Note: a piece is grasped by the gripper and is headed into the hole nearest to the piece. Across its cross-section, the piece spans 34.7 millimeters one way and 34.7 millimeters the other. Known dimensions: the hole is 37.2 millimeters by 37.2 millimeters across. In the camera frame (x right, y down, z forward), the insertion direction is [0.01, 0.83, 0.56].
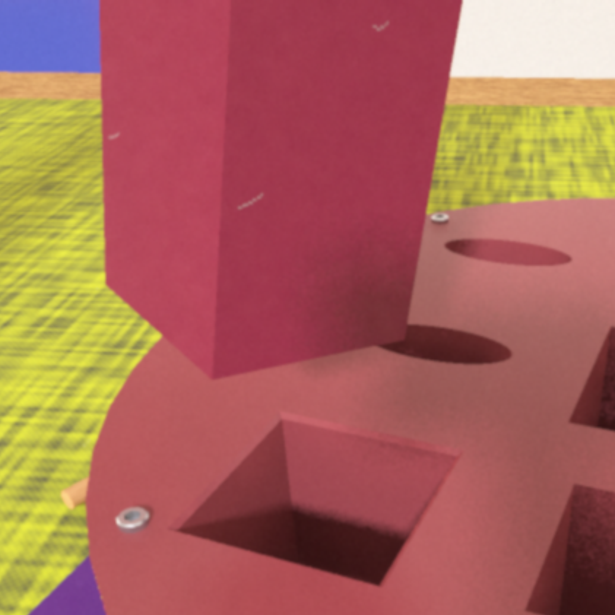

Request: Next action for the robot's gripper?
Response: Swing the piece's rear end 10 degrees left, pivoting on its lower end. Roll it 29 degrees counterclockwise, as seen from its rear end. Shift the piece 8.5 mm right and 6.1 mm to the near side. Then slide it straight in.

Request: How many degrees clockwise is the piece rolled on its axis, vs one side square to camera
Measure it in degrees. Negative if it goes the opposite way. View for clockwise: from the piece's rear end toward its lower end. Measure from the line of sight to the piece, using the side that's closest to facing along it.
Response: -33

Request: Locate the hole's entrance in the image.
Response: x=323, y=487

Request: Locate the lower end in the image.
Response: x=254, y=312

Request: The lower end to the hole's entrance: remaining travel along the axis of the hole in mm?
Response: 32.0 mm

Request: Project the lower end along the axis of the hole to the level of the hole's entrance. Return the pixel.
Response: x=274, y=472
